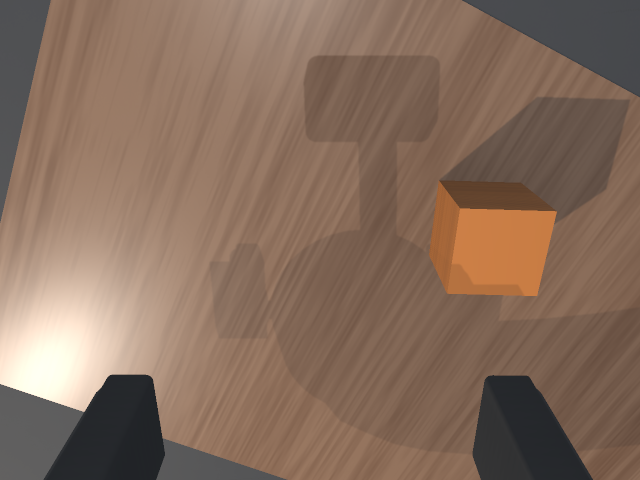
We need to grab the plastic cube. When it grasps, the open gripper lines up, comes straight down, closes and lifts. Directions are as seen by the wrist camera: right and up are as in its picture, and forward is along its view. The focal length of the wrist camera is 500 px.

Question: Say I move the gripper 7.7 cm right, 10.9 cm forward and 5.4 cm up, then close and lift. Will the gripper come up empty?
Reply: No.

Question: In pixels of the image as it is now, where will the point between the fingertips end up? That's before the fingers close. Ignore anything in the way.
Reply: [490, 211]

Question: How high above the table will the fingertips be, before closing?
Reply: 1.3 cm

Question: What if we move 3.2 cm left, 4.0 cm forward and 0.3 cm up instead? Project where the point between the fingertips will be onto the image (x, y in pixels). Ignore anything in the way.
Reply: [216, 363]

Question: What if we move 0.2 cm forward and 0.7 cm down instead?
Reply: [316, 442]
